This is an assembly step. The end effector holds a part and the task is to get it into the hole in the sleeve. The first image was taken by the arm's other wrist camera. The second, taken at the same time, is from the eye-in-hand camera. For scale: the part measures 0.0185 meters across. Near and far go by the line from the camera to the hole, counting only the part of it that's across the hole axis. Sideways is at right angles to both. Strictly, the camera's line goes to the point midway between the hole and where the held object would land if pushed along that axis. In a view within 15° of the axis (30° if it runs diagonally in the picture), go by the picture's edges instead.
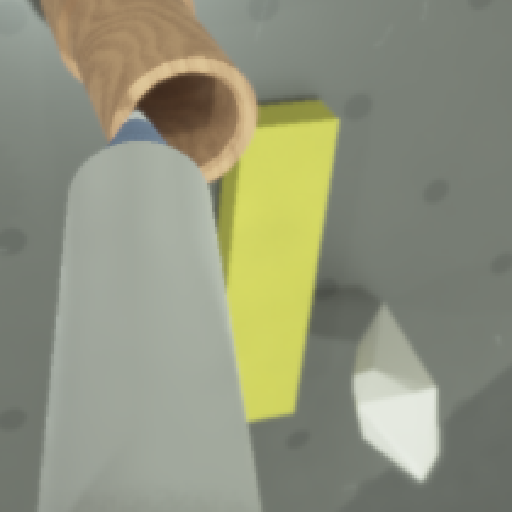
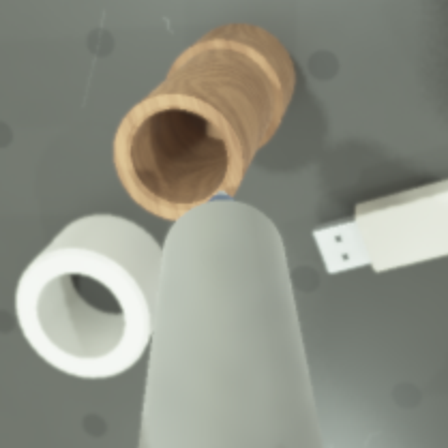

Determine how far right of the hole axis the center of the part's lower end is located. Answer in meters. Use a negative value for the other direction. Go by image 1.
-0.0060
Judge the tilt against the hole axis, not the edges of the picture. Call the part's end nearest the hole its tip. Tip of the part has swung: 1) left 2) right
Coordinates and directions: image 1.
2
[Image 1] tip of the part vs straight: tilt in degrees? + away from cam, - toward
+6°
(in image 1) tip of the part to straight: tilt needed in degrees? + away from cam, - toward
-6°
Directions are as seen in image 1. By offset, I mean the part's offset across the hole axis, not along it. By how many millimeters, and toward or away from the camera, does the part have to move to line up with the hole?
8.5 mm away from the camera.
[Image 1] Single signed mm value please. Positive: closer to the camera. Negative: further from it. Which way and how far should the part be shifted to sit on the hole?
-8.5
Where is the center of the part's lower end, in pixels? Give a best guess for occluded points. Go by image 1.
[136, 116]
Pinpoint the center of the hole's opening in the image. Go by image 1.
[185, 126]
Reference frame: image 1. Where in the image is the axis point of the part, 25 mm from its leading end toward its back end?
[139, 215]
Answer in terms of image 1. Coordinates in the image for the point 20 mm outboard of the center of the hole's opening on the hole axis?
[227, 197]
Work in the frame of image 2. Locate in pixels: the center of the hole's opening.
[177, 158]
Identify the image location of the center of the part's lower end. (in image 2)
[221, 195]
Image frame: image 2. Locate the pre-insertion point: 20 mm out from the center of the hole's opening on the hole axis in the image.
[143, 202]
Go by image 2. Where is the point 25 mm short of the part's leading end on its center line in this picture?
[223, 265]
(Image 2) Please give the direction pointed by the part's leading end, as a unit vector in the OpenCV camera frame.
[-0.03, -0.22, 0.98]
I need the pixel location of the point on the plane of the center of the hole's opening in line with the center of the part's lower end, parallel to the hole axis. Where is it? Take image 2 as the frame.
[225, 188]
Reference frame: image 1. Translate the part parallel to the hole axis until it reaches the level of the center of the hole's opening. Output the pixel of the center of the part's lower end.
[131, 105]
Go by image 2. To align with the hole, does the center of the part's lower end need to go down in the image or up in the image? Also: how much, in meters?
0.0051 m up
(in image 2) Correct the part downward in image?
No
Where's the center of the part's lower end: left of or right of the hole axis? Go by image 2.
Right
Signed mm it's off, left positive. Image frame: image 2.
-9.1 mm
